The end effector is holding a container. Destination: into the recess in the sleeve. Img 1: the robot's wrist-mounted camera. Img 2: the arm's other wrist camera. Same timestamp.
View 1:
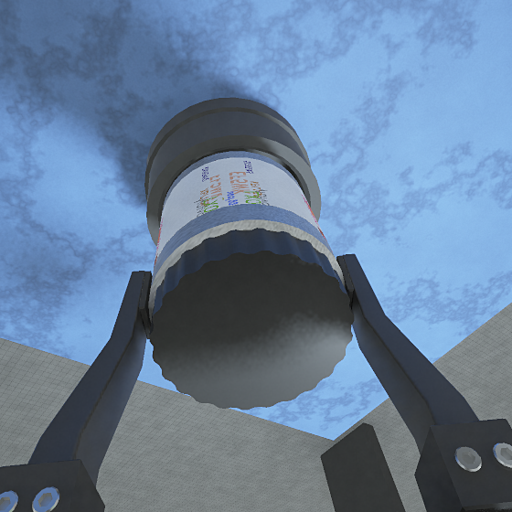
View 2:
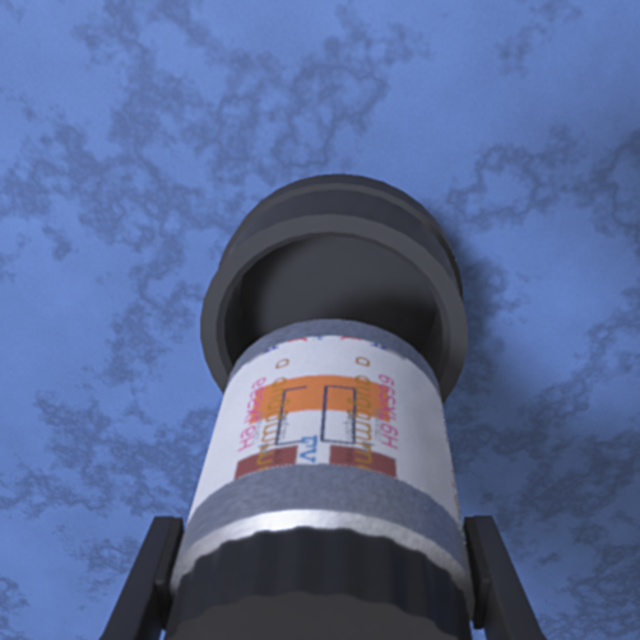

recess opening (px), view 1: (236, 216)
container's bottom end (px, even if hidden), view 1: (235, 217)
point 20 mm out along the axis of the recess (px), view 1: (241, 241)
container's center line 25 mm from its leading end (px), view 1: (240, 248)
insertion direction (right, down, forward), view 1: [-0.16, -0.57, 0.81]
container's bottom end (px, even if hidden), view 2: (333, 402)
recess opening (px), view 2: (332, 343)
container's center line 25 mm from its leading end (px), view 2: (329, 469)
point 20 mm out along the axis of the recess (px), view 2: (326, 379)
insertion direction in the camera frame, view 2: [0.07, -0.43, 0.90]
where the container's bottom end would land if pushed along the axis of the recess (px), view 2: (336, 371)
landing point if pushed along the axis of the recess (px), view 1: (231, 198)
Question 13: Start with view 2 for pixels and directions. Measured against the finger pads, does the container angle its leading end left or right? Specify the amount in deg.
3° right
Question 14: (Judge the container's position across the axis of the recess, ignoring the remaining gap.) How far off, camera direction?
10.0 mm too far from the camera.
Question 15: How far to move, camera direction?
10.0 mm toward the camera.
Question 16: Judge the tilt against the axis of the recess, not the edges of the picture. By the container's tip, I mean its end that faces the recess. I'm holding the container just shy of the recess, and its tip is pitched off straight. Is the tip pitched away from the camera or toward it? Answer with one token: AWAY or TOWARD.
TOWARD
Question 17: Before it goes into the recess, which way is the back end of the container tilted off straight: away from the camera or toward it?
The back end is tilted 7° away from the camera.
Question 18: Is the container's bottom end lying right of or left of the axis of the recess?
right
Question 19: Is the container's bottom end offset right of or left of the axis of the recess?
right
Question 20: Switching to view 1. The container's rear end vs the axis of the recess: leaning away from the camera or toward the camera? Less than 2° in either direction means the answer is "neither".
toward
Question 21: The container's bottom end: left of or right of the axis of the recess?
left
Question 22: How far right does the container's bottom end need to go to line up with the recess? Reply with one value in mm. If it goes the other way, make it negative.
+0.6
